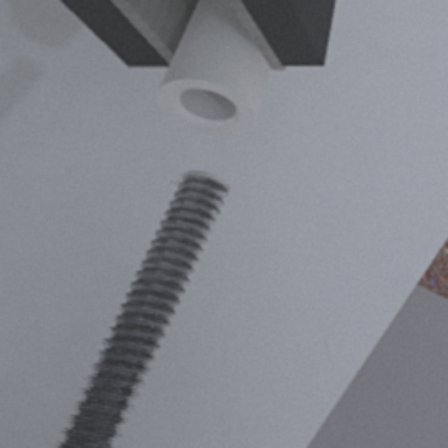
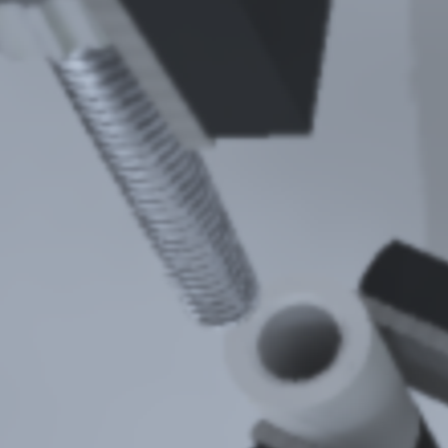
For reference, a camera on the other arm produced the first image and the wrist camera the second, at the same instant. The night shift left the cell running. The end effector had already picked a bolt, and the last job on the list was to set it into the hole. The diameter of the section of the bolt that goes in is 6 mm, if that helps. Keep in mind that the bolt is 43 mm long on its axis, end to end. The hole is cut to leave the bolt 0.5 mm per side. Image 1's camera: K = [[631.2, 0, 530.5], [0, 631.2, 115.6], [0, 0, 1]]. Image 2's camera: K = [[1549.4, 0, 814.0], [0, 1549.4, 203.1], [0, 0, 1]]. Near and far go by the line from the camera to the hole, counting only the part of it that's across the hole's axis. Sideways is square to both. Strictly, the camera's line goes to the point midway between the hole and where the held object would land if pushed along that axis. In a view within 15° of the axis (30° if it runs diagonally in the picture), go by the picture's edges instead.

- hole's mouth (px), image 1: (206, 108)
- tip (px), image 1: (208, 180)
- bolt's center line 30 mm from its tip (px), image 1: (89, 437)
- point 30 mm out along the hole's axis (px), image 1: (119, 334)
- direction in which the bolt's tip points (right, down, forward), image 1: [0.14, -0.84, 0.52]
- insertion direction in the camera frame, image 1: [-0.01, -0.79, 0.61]
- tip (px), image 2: (224, 300)
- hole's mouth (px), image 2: (297, 339)
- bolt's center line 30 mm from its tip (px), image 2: (103, 57)
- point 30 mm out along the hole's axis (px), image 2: (198, 196)
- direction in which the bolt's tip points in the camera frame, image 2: [-0.06, 0.56, 0.82]
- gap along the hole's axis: 9 mm
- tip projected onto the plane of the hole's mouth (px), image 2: (252, 336)
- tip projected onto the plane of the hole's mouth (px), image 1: (227, 124)
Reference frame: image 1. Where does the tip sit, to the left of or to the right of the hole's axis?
right
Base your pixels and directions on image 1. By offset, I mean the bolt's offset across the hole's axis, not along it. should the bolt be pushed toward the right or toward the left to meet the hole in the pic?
toward the left
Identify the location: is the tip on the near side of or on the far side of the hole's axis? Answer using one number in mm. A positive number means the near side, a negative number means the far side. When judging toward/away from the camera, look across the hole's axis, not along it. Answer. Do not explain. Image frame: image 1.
-2
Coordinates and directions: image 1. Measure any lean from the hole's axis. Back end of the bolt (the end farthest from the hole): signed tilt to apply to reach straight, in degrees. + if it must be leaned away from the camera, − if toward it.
-10°
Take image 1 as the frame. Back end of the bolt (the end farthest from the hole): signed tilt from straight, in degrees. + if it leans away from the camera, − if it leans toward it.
10°
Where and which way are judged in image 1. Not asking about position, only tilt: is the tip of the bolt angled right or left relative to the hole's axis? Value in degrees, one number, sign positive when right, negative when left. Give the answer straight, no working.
5
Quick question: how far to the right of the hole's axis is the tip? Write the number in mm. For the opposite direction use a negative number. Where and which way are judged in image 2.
-4
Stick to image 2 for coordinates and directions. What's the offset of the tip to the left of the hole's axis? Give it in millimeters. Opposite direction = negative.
4
